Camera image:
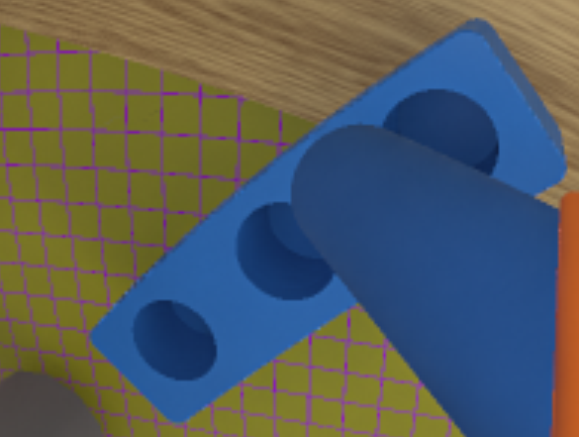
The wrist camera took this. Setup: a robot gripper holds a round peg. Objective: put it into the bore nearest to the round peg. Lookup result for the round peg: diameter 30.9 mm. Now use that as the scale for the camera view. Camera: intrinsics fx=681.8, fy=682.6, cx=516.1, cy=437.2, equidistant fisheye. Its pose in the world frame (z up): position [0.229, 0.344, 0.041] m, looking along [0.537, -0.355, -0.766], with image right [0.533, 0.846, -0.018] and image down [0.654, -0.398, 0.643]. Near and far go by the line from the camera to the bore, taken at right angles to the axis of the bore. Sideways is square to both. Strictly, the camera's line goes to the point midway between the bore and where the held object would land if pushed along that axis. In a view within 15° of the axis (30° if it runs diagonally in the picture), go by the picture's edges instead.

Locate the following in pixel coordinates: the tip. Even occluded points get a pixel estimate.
[356, 190]
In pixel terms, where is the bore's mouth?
[437, 147]
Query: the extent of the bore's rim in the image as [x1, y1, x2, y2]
[378, 89, 498, 203]
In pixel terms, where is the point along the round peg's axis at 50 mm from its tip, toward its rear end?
[440, 255]
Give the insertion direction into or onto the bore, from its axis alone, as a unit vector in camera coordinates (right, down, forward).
[0.02, -0.64, 0.77]
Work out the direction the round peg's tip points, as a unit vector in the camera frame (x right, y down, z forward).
[-0.47, -0.52, 0.71]
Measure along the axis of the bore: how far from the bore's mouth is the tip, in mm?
Hard to tell at this size: roughly 14 to 33 mm. A closer look would settle it.
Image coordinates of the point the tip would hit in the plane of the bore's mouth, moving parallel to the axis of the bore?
[379, 157]
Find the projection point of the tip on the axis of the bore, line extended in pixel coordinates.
[423, 179]
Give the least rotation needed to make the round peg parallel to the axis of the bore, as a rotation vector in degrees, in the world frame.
[27, -13, 0]
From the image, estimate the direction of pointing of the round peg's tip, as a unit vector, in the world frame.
[-0.21, -0.44, -0.87]
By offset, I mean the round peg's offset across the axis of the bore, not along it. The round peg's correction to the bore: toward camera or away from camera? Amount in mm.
Toward camera, 10.0 mm.
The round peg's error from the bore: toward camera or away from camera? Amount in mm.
Away from camera, 10.0 mm.
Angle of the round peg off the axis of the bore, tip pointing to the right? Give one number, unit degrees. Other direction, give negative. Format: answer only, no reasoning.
-22
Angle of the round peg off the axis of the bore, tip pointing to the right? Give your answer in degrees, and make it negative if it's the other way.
-22
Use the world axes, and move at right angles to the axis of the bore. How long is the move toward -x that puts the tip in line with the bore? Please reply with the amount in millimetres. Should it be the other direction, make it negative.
-6.6
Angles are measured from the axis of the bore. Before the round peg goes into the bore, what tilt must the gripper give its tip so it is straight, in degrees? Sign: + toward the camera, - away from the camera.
+20°
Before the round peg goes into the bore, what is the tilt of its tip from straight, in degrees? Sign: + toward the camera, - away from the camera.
-20°
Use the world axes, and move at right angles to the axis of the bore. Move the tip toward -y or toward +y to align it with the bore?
+y
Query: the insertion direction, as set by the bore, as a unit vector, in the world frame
[0.00, 0.00, -1.00]
